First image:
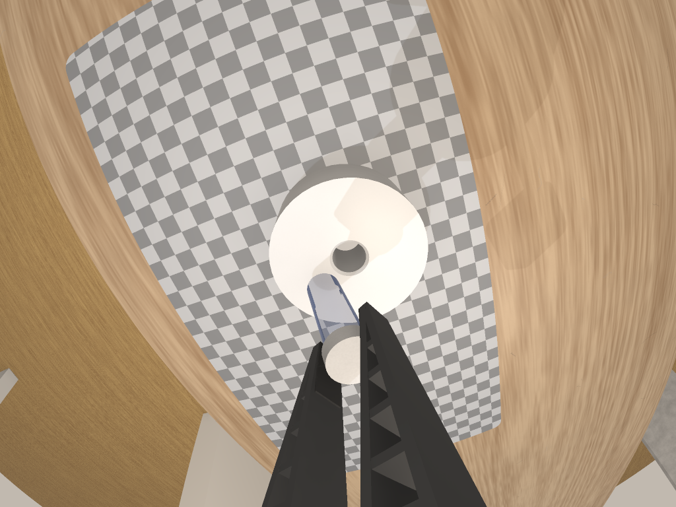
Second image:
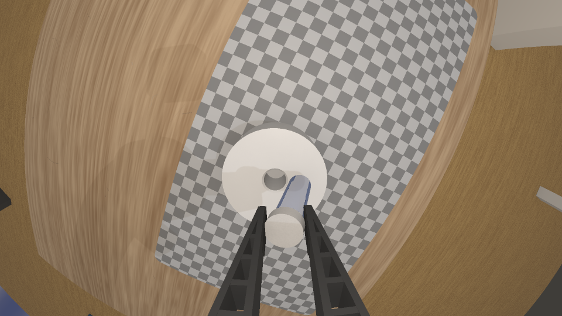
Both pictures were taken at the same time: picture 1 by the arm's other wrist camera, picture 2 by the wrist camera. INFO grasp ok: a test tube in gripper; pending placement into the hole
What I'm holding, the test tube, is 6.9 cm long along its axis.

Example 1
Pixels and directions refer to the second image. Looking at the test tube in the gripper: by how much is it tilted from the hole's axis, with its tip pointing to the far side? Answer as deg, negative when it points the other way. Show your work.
Tip at [299, 185]
50 mm back along its center line: [289, 214]
If it were straight, that would be at [306, 216]
The difference has a component of 1.9 px to the near side
At about 1.47 px/mm, that's 1.9 / 1.47 = 1.3 mm
Its rear end leans asin(1.3 / 50) = 1° that way, so its tip points to the far side
Answer: 1
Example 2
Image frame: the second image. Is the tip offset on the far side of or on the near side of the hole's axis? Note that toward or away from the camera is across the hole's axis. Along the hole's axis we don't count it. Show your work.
The second image: tip at [299, 185], hole at [274, 180]
The first image: tip at [323, 288], hole at [349, 258]
Let g be the gap along the axis, d the offset away from the second image's camera, and s the offset to the right in the second image
s ≈ 19.5 mm
In the second image it looks 2.0 mm out along the axis: 0.36 g + 0.93 d - 0.13 s = 2.0
In the first image it looks 12.9 mm out along the axis: 0.44 g - 0.71 d + 0.55 s = 12.9
Solving: g = 7.9 mm, d = 1.8 mm
Answer: Far side
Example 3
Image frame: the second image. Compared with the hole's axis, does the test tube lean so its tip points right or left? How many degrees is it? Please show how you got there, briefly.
Tip at [299, 185]
50 mm back along its center line: [289, 214]
If it were straight, that would be at [306, 216]
The difference has a component of 16.6 px left
At about 1.7 px/mm, that's 16.6 / 1.7 = 9.8 mm
Its rear end leans asin(9.8 / 50) = 11° that way, so its tip points right
Answer: Right, 11 deg
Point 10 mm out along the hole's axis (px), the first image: [351, 267]
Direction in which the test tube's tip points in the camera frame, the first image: [-0.22, -0.28, 0.93]
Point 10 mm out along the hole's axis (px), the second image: [274, 185]
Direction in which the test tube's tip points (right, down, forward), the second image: [0.19, -0.24, 0.95]
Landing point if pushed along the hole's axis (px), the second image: [299, 181]
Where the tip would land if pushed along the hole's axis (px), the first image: [323, 280]
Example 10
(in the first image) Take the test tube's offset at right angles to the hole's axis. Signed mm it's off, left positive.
15.5 mm
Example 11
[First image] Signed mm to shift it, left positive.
-15.5 mm
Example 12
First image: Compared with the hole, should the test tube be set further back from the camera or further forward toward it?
Further forward
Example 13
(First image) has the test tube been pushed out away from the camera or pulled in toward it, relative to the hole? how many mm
pushed out away from the camera, 12.0 mm
